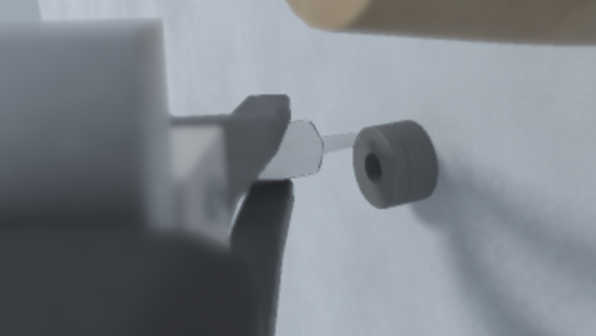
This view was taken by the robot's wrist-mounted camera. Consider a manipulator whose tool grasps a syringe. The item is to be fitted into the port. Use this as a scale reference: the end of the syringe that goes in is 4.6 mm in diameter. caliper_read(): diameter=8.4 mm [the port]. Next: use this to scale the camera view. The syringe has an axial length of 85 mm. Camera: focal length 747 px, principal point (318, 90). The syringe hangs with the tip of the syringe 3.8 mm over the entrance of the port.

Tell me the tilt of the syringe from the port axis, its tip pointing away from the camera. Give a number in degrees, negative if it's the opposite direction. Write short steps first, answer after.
Tip at (356, 139)
20 mm back along its center line: (287, 150)
If it were straight, that would be at (287, 151)
The difference has a component of 0.5 px towards the camera
At about 1.64 px/mm, that's 0.5 / 1.64 = 0.3 mm
Its tail end leans asin(0.3 / 20) = 1° that way, so its tip points away from the camera
So: 1

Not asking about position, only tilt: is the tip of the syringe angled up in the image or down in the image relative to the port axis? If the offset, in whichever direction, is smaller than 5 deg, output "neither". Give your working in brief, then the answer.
Tip at (356, 139)
20 mm back along its center line: (287, 150)
If it were straight, that would be at (287, 151)
The difference has a component of 1.4 px up in the image
At about 4.02 px/mm, that's 1.4 / 4.02 = 0.3 mm
Its tail end leans asin(0.3 / 20) = 1° that way, so its tip points down in the image
So: neither

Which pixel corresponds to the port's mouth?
(372, 168)

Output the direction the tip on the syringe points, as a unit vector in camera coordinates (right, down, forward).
[0.88, -0.11, 0.47]

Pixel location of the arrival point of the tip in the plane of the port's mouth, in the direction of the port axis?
(368, 137)
